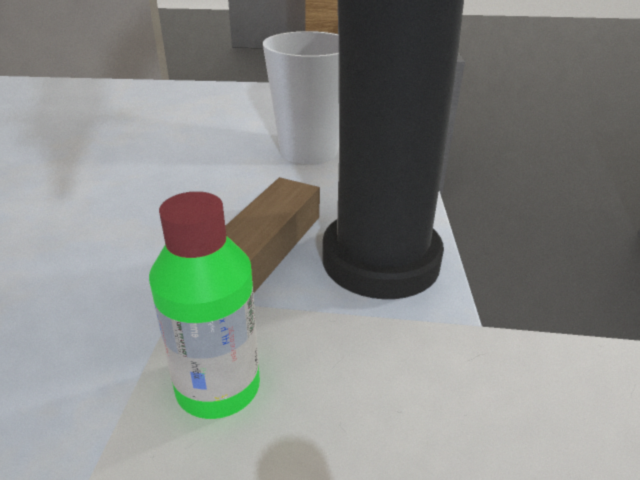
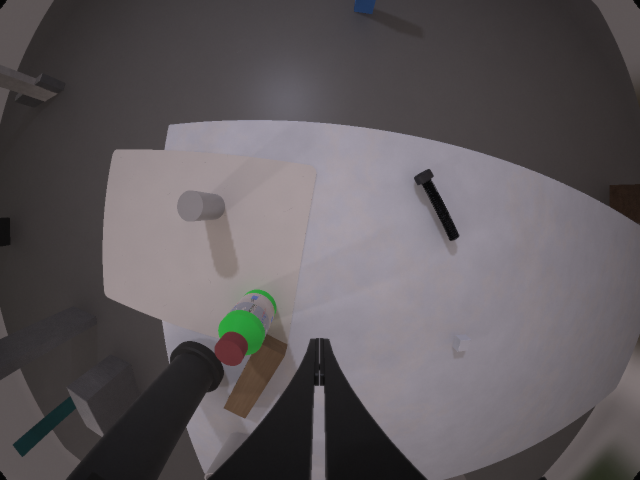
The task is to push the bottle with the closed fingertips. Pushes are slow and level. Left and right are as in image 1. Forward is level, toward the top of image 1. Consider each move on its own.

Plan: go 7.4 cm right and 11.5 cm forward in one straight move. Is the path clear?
Yes.

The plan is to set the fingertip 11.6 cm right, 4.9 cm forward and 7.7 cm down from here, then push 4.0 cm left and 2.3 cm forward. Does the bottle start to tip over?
Yes.
